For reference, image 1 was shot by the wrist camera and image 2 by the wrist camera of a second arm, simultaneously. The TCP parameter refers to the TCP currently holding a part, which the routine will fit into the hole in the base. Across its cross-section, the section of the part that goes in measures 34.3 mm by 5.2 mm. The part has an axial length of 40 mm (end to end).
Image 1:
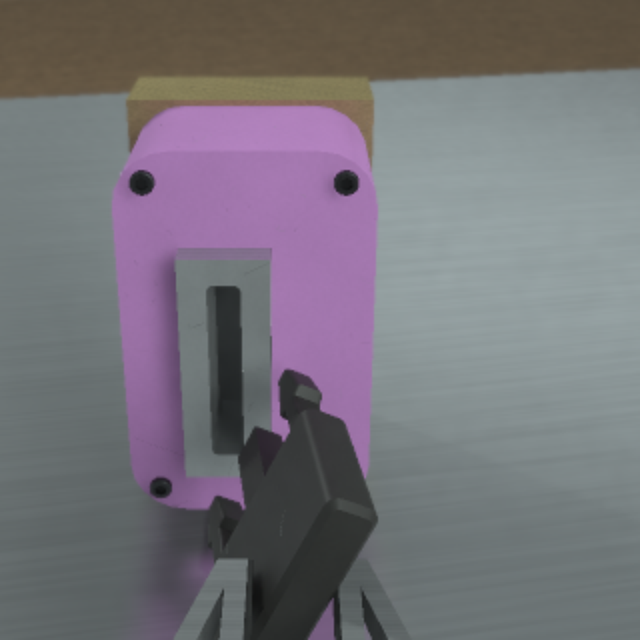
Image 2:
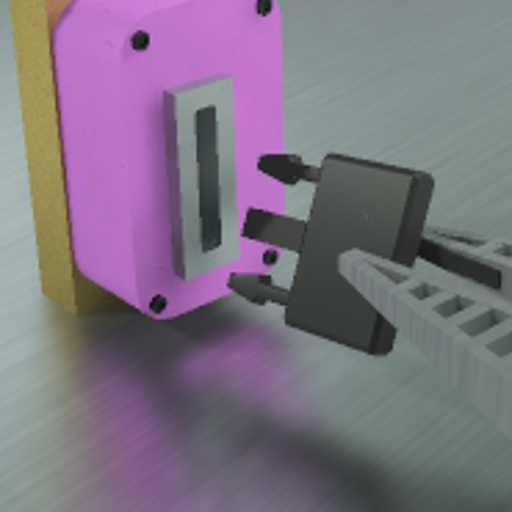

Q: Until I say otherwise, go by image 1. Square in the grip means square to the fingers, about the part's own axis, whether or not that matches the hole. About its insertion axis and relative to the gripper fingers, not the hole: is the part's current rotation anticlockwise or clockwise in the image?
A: clockwise
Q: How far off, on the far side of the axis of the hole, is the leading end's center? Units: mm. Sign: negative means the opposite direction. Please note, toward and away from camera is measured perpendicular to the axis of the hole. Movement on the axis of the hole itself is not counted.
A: 10
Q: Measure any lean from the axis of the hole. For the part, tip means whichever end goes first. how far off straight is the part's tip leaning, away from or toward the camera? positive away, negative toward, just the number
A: +3.8°
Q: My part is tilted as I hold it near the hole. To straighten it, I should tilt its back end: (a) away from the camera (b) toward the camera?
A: a
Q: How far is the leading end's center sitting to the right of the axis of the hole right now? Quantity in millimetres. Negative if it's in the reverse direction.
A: 7
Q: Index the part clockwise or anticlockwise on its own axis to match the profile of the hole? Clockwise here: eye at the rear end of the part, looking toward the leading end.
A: anticlockwise
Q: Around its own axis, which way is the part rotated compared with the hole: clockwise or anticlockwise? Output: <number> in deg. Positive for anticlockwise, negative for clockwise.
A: -27.4
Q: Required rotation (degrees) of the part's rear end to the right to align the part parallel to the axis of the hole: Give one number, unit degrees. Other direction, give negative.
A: -7.9
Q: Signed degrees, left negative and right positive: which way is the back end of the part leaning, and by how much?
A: +7.9°
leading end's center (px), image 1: [259, 444]
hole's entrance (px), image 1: [225, 373]
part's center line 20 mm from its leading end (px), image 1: [273, 520]
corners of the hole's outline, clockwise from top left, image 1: [205, 286], [240, 286], [244, 454], [212, 454]
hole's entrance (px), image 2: [208, 180]
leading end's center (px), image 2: [250, 222]
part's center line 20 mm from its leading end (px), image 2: [322, 242]
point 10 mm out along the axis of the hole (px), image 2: [238, 193]
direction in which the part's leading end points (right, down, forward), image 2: [-0.65, -0.19, 0.74]
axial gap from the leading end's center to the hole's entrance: 7 mm
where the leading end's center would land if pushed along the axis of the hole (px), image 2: [230, 213]
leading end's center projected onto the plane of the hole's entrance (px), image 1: [260, 421]
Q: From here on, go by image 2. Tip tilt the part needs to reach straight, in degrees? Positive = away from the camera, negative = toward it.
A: +5.0°
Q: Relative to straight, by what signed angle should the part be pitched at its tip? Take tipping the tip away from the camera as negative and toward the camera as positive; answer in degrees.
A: -5.0°
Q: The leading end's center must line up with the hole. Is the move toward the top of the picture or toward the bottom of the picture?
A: up
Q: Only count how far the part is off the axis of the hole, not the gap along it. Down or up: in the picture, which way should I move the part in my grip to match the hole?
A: up
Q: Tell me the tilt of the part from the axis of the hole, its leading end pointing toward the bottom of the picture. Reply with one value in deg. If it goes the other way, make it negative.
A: 7.3
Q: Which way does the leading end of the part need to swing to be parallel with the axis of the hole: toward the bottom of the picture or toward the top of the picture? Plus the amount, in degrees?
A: 7.3° up
